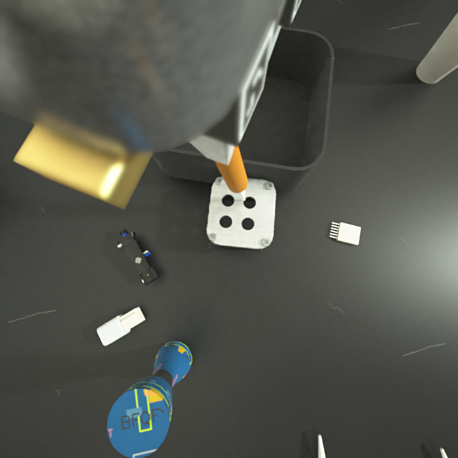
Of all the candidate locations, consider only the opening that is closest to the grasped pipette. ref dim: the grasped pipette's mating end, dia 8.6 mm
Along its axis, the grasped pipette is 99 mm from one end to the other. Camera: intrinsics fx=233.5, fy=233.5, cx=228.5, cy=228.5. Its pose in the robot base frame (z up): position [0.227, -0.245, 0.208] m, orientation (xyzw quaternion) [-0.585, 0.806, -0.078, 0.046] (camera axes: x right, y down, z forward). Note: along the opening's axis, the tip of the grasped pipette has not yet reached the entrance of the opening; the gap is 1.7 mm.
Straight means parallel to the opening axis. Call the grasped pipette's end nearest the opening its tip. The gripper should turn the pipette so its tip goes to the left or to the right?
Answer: So the tip goes to the left.
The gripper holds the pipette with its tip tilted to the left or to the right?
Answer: The tip is tilted to the right.
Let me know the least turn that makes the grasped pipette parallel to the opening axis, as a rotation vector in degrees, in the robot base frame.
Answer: [11, -5, 0]
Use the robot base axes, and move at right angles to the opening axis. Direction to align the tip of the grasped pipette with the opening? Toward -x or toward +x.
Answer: -x
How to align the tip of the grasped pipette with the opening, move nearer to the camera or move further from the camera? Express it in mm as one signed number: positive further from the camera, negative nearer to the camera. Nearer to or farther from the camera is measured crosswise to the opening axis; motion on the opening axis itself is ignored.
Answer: 0
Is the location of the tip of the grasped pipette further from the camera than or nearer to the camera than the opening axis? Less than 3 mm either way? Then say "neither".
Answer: neither
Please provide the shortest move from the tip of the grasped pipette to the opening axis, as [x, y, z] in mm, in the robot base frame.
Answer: [-3.3, -3.8, 0.0]
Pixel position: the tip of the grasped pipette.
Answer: (243, 199)
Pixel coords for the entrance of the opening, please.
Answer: (249, 202)
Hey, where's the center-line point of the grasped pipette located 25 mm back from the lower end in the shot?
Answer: (239, 187)
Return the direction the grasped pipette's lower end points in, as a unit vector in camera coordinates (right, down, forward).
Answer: [0.19, 0.21, 0.96]
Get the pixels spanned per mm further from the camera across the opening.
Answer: 1.2
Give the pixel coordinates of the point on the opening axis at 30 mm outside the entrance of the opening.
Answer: (254, 189)
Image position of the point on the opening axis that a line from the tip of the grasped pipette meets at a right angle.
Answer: (249, 202)
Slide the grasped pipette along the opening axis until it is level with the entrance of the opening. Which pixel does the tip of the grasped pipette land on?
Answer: (243, 200)
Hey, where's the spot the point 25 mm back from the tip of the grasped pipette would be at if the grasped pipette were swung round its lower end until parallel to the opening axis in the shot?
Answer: (246, 188)
